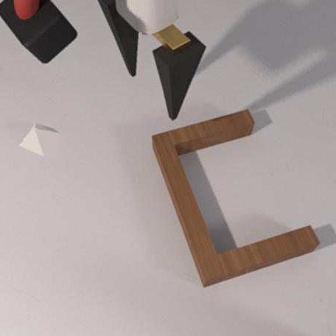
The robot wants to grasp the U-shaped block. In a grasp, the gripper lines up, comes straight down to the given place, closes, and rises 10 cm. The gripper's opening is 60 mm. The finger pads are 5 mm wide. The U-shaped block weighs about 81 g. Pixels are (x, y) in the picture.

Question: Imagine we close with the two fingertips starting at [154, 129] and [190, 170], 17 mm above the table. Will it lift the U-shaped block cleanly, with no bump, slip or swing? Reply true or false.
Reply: true
